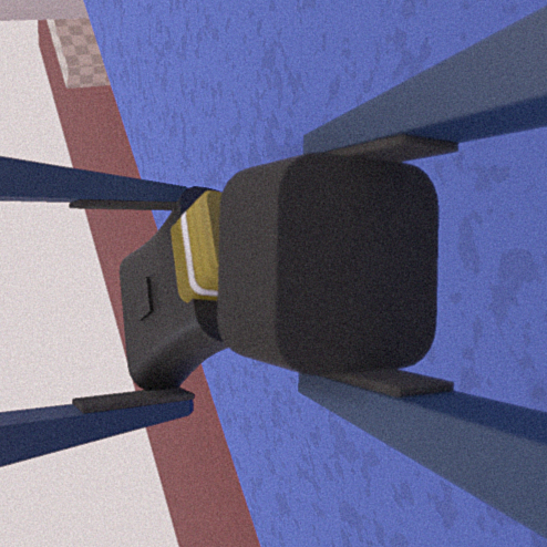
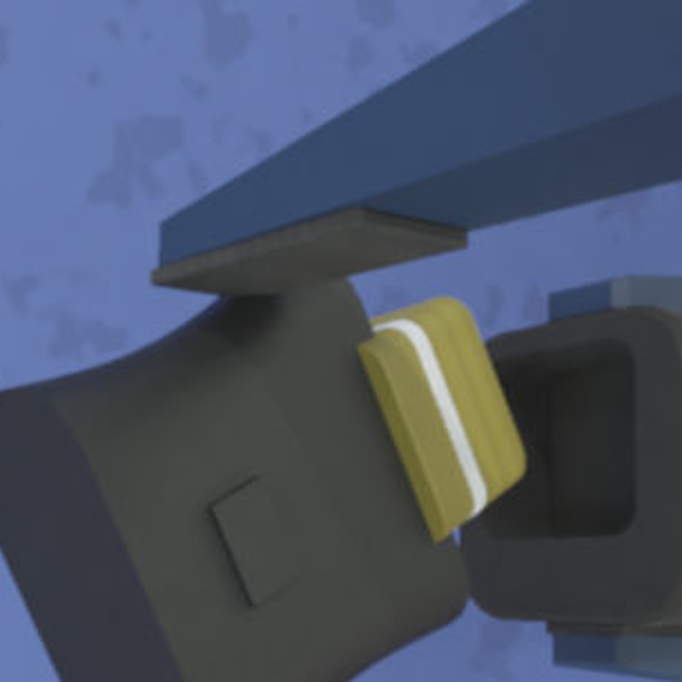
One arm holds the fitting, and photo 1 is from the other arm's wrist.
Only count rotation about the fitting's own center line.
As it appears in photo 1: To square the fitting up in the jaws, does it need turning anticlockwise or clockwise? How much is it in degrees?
Anticlockwise, 7.9°
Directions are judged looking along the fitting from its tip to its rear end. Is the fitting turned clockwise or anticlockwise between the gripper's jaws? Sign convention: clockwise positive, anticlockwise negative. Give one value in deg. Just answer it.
+7.9
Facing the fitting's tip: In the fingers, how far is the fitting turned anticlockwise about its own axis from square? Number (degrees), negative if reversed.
-7.9
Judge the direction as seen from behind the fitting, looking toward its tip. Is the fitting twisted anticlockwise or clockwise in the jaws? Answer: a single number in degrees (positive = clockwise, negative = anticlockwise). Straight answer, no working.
-7.9
